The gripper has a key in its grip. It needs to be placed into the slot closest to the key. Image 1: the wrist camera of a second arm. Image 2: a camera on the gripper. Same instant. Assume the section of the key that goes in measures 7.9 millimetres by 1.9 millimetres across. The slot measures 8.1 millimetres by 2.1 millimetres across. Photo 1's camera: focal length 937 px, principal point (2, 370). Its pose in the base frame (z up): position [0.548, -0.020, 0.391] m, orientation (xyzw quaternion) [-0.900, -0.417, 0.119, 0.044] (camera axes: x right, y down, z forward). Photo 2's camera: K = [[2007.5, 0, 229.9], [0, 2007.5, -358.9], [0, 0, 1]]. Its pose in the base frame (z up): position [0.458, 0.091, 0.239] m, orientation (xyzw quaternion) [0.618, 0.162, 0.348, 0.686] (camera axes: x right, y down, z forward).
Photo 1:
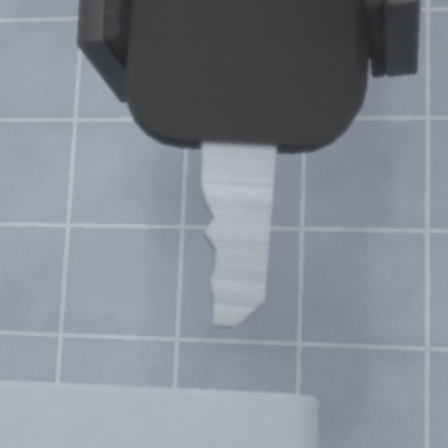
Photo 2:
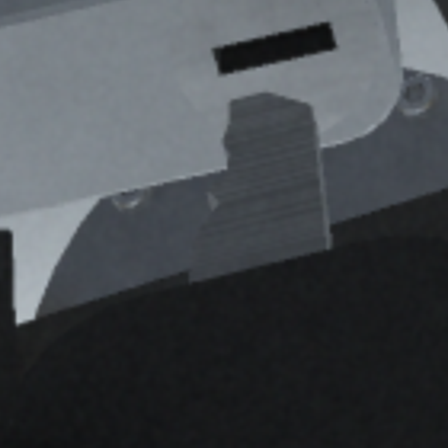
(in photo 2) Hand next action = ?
Tilt the key's back end 2.4° left, pivoting on its tip. Move the key 1 mm right. Then push it straight in.
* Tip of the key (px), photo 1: (223, 326)
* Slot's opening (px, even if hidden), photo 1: (234, 396)
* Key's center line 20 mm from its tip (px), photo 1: (238, 144)
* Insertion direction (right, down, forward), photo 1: [-0.05, 1.00, -0.08]
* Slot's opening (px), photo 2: (274, 48)
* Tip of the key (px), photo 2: (251, 108)
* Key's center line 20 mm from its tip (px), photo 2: (261, 293)
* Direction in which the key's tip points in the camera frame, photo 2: [-0.02, -0.27, 0.96]
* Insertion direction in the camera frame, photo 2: [0.03, -0.28, 0.96]
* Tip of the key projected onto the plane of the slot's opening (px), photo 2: (253, 52)
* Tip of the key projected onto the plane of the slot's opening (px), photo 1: (220, 395)
